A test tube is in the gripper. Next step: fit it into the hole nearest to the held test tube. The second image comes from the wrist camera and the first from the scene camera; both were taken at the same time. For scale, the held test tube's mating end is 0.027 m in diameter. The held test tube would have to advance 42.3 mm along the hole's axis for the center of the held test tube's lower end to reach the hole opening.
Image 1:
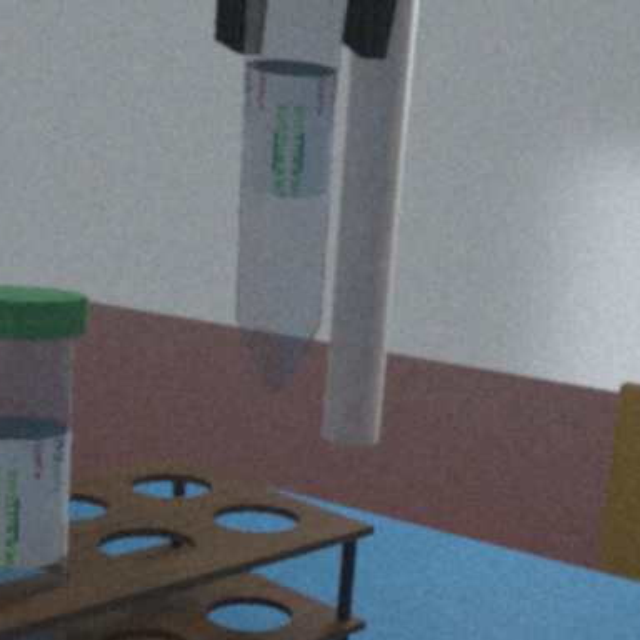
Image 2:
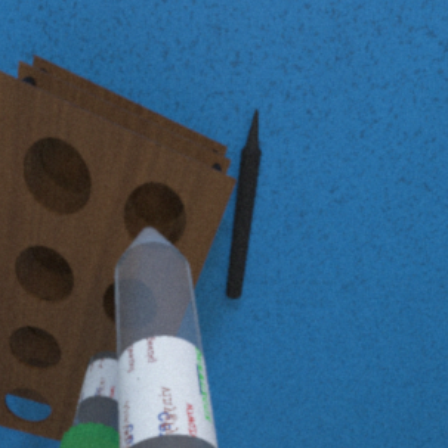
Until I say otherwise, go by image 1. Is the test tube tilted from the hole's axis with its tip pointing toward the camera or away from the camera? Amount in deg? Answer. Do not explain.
Away, 14.9°
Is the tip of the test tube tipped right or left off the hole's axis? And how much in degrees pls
Right, 0.9°
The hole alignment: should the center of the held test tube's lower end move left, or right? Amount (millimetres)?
Left, 3 mm
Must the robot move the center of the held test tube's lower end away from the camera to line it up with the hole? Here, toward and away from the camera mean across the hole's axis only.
No
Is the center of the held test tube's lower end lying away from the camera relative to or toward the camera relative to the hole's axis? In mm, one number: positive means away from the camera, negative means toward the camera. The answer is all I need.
+6
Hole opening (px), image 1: (256, 517)
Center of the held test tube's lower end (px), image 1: (275, 388)
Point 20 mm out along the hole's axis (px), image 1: (260, 458)
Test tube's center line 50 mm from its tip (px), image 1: (283, 240)
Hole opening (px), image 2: (154, 218)
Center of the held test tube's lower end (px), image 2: (149, 236)
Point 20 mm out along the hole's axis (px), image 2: (152, 234)
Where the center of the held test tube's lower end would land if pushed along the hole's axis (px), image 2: (154, 201)
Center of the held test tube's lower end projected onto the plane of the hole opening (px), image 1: (266, 512)
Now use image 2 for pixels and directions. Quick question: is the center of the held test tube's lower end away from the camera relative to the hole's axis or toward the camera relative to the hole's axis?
Toward
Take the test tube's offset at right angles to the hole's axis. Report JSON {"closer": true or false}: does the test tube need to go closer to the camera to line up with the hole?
{"closer": false}
